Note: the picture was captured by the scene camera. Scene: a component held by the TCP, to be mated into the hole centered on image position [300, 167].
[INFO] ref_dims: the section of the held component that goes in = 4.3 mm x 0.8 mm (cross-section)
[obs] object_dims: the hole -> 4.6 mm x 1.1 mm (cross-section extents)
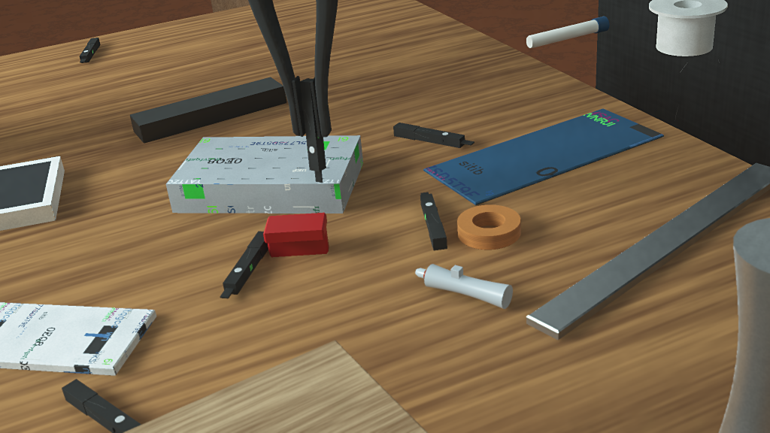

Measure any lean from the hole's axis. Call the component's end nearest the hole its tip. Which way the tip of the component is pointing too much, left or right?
It points too much to the left.

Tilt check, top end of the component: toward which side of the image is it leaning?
Right

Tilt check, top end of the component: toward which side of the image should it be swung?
Left

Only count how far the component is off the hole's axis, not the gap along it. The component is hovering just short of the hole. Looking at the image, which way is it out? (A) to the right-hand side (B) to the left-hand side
A

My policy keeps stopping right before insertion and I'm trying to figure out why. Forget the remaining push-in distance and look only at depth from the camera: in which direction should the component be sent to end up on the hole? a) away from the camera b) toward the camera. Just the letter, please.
a

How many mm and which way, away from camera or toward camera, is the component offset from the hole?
25 mm toward the camera.

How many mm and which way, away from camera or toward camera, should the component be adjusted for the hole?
25 mm away from the camera.

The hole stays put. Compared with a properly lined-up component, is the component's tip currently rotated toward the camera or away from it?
The tip is rotated 7° toward the camera.
